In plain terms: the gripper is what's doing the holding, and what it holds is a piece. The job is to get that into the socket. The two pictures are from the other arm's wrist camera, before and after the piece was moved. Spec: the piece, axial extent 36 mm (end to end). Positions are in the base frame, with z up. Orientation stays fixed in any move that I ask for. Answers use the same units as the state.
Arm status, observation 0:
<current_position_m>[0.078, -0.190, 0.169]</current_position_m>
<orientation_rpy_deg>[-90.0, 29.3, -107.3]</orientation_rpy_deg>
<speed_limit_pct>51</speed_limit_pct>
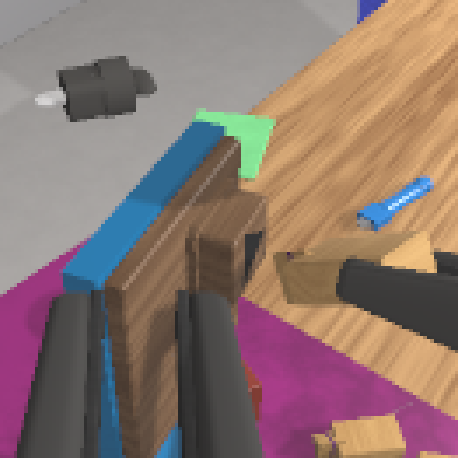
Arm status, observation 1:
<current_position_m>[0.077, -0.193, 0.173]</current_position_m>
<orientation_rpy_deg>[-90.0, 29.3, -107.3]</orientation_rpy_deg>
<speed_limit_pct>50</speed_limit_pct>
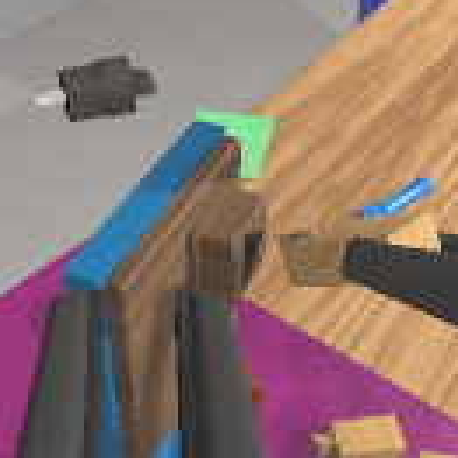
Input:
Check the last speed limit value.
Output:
50%
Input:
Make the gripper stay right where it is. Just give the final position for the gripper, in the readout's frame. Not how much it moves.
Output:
[0.077, -0.193, 0.173]
